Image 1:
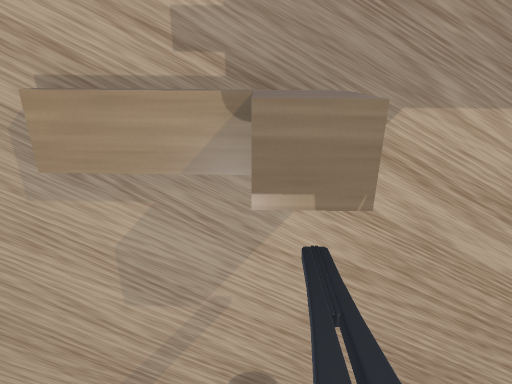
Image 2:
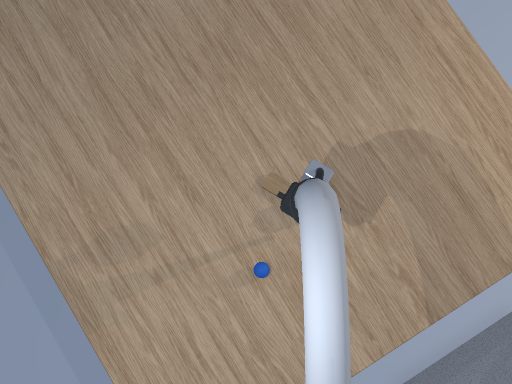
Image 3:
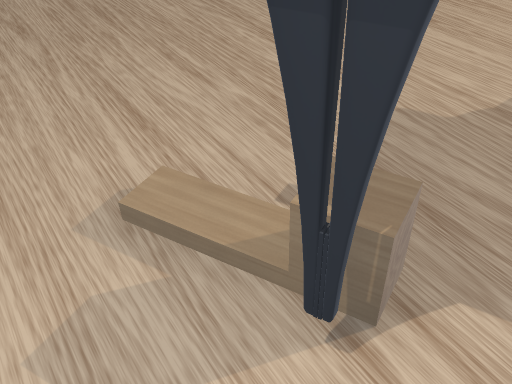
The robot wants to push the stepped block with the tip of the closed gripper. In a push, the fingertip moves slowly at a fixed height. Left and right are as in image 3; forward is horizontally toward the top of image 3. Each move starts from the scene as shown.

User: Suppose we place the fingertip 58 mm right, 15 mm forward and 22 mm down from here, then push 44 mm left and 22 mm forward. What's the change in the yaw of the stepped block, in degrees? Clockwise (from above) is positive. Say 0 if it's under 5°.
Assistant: 0

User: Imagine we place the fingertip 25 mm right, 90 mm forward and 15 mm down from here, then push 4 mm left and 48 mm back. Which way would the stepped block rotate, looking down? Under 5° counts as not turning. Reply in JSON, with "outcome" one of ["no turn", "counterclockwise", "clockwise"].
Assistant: {"outcome": "clockwise"}

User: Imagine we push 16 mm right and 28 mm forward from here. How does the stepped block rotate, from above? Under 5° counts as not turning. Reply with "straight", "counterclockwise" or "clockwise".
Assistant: counterclockwise
